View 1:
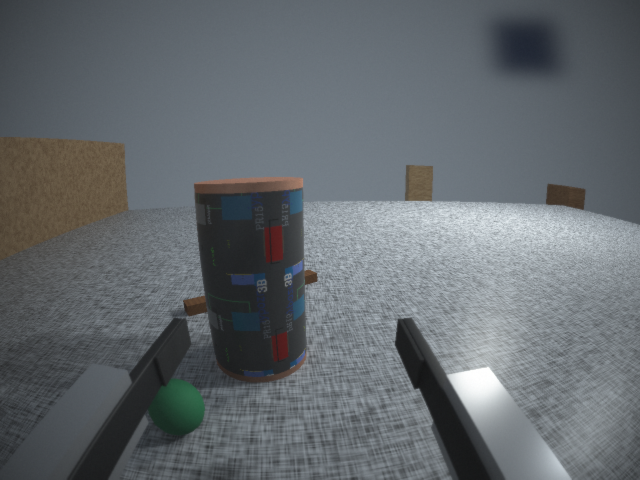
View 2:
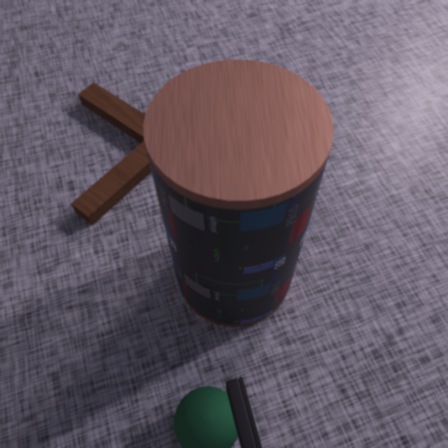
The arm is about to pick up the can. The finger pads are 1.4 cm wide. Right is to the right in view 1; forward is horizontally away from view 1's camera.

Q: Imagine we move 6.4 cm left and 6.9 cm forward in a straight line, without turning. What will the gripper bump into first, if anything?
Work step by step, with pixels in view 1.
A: Path of the gripper's tip: (290, 335) to (204, 275)
Height above the table: 6.1 cm to 6.1 cm
After 7.1 cm, a finger hits the can at (294, 296).
Answer: The can
